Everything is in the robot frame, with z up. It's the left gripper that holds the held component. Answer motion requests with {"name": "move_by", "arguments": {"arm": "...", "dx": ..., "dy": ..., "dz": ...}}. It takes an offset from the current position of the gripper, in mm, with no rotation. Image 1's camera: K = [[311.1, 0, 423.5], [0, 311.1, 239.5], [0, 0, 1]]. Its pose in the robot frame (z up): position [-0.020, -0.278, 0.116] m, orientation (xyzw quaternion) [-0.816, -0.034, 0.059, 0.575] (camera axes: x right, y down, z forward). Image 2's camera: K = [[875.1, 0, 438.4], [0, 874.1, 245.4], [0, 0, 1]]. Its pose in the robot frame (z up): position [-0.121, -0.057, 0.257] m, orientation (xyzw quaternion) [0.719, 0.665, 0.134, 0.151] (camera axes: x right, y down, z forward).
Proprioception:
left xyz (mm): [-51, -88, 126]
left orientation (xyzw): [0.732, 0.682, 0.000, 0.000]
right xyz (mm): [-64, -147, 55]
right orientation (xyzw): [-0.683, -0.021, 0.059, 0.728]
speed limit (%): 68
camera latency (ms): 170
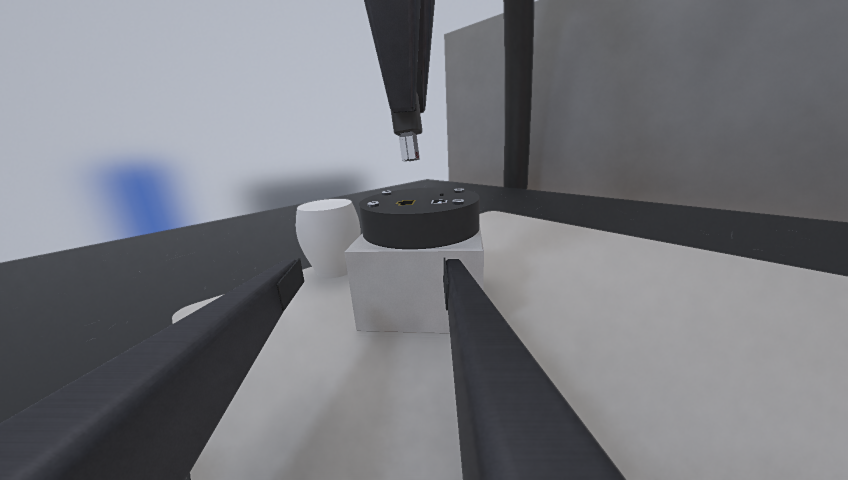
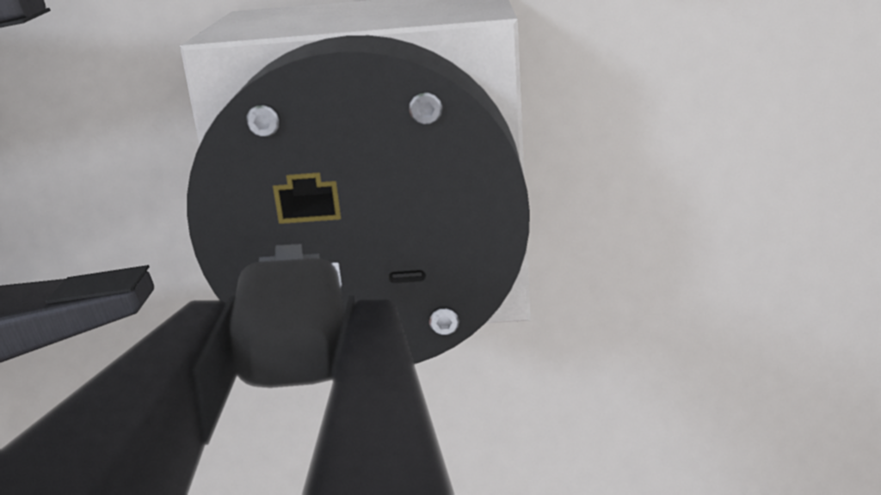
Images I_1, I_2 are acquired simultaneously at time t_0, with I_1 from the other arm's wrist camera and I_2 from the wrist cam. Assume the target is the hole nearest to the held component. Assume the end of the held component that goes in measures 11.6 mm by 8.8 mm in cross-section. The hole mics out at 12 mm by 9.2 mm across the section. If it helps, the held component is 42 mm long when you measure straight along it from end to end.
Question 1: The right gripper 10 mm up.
{"name": "move_by", "arguments": {"arm": "right", "dx": 0, "dy": 0, "dz": 10}}
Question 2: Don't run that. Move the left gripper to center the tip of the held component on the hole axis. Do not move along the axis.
{"name": "move_by", "arguments": {"arm": "left", "dx": -5, "dy": 0, "dz": 0}}
